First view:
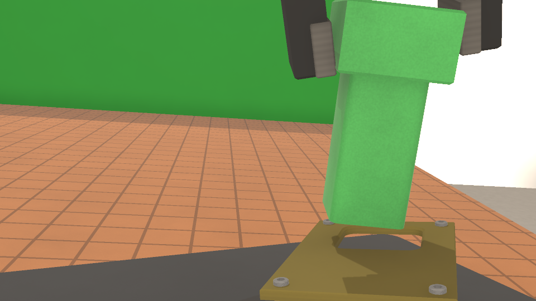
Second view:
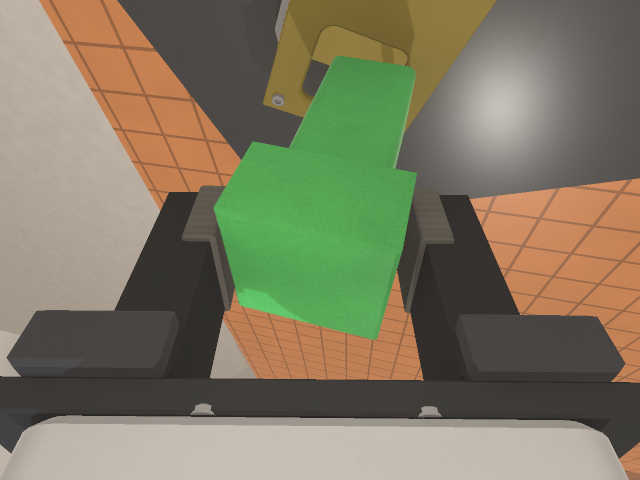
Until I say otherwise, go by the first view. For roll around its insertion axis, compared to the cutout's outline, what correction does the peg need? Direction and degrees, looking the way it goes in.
Clockwise 18.5°
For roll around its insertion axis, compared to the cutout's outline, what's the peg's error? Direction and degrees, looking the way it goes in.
Counterclockwise 18.5°
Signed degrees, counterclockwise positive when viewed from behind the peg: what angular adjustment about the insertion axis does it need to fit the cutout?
-18.5
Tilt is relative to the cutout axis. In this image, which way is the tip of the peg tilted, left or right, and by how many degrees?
Left, 10.6 degrees
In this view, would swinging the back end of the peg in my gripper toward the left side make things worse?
No
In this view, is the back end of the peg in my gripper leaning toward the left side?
No
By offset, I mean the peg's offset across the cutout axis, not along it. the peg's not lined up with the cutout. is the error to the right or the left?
to the left
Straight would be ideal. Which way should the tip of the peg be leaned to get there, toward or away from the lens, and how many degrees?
Toward the lens, 4.9°
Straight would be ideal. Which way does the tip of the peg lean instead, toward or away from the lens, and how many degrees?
Away from the lens, 4.9°
